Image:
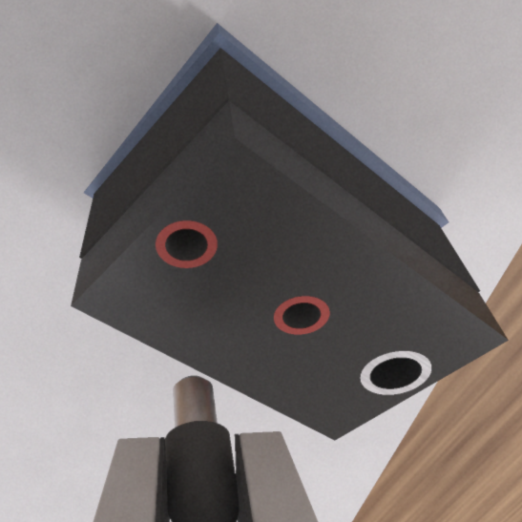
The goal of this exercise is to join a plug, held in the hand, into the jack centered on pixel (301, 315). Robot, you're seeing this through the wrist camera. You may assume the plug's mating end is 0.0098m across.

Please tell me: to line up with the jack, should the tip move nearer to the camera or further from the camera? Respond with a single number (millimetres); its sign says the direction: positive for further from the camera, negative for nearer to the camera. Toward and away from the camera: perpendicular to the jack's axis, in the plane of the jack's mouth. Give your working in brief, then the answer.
Tip at (192, 383), jack at (301, 315)
Gap along the axis ≈ 15.5 mm
Pushed straight in, it lands at (191, 333)
Its miss has a component of 6.5 px further from the camera
Scale that way ≈ 2.56 px/mm
Offset = 6.5 / 2.56 = 2.5 mm
=> -2.5
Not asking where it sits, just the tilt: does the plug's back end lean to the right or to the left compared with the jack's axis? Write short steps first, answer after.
Tip at (192, 383)
20 mm back along its center line: (199, 465)
If it were straight, that would be at (193, 464)
The difference has a component of 5.7 px to the right
At about 4.65 px/mm, that's 5.7 / 4.65 = 1.2 mm
Its back end leans asin(1.2 / 20) = 3° that way, so its tip points to the left
=> right
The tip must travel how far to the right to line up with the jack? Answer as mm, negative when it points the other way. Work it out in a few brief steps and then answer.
Tip at (192, 383), jack at (301, 315)
Gap along the axis ≈ 15.5 mm
Pushed straight in, it lands at (191, 333)
Its miss has a component of 111.6 px to the left
Scale that way ≈ 3.8 px/mm
Offset = 111.6 / 3.8 = 29.4 mm
=> 29.4
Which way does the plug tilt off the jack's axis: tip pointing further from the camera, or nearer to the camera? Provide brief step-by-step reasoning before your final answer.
If it were straight, the plug would be seen about 54° from end-on
It's seen about 56° from end-on
Its back end leans 56 - 54 = 2° further from the camera, so its tip points nearer to the camera
=> nearer
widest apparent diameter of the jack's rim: 39 px
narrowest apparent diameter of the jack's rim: 26 px
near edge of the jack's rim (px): (301, 302)
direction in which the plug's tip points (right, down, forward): [-0.07, -0.60, 0.80]
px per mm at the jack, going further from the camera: 2.6
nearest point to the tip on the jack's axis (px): (313, 365)
